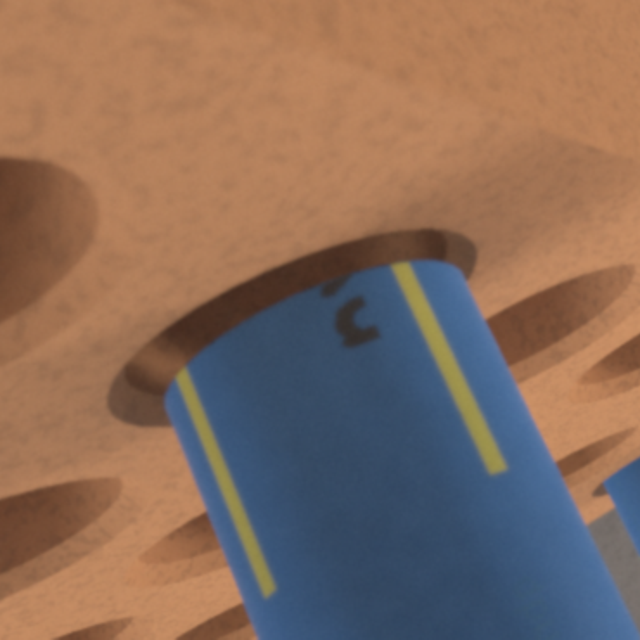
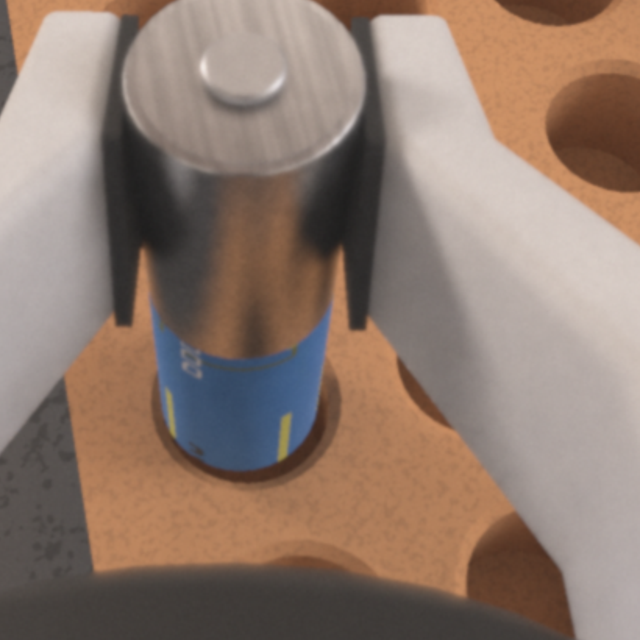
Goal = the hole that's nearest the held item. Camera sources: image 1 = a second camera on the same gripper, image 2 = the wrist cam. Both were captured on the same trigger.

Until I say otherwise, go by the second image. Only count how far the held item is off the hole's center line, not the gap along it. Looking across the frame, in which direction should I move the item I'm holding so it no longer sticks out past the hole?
To the right.
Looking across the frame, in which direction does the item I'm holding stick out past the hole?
To the left.
